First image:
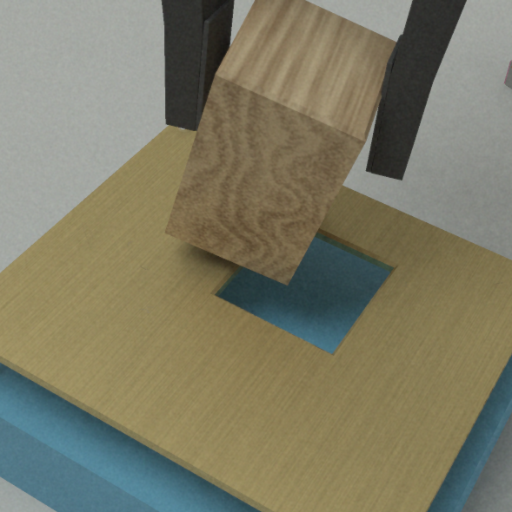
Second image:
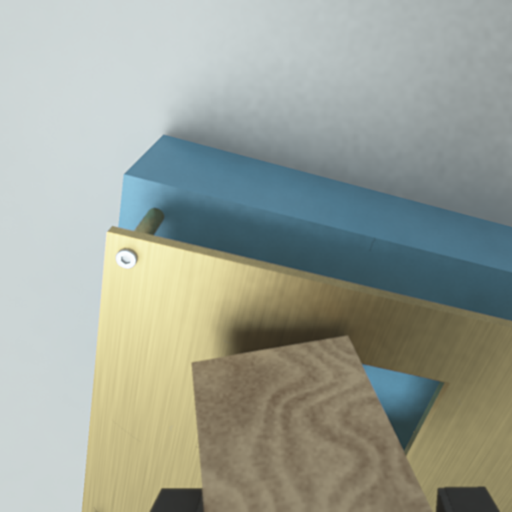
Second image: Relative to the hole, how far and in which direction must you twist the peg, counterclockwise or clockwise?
Twist it 15° clockwise.
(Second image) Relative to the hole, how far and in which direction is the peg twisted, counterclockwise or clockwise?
It's twisted 15° counterclockwise.
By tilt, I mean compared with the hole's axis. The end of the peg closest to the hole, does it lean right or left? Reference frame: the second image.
It leans left.
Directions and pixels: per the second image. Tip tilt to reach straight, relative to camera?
5° away from the camera.
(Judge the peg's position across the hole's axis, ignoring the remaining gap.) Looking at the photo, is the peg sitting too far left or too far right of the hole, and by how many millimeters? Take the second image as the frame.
Too far left, 23.8 mm
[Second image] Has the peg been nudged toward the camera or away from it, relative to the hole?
Toward it
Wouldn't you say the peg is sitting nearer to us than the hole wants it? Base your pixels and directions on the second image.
Yes
